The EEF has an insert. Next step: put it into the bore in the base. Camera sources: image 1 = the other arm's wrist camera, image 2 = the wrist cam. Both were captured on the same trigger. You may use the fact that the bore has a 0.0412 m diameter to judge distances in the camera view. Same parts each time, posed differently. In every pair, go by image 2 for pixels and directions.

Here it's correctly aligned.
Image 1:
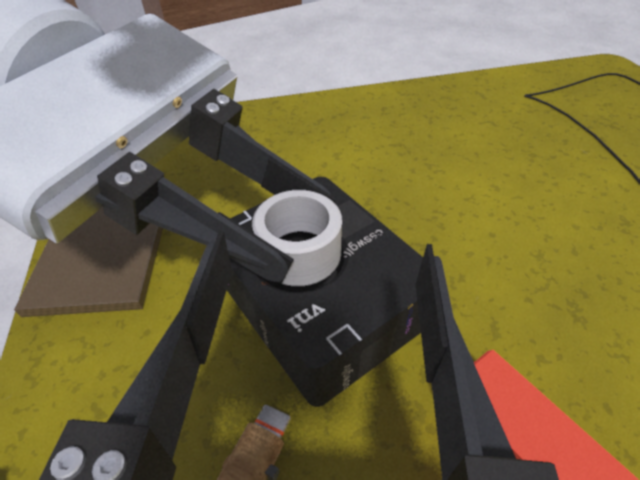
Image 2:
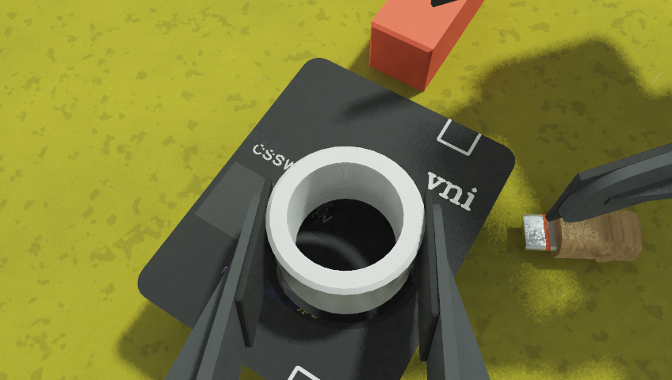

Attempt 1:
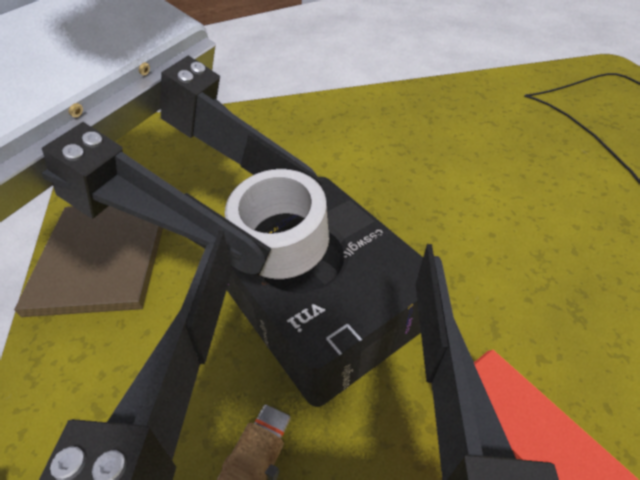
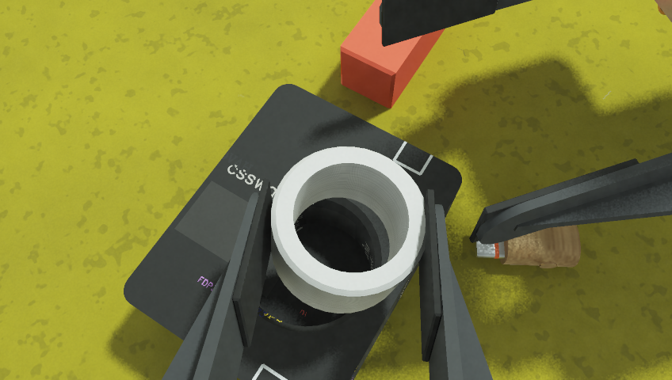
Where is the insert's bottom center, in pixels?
[340, 243]

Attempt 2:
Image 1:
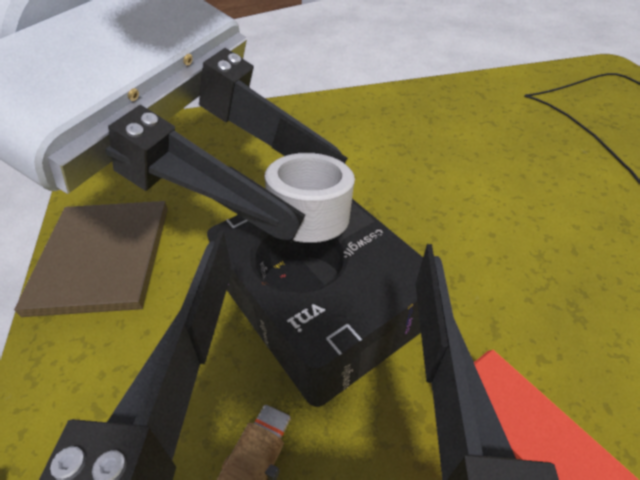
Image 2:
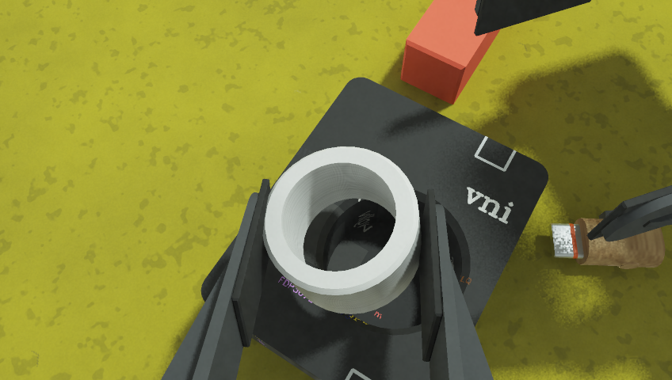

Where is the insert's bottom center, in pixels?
[352, 244]
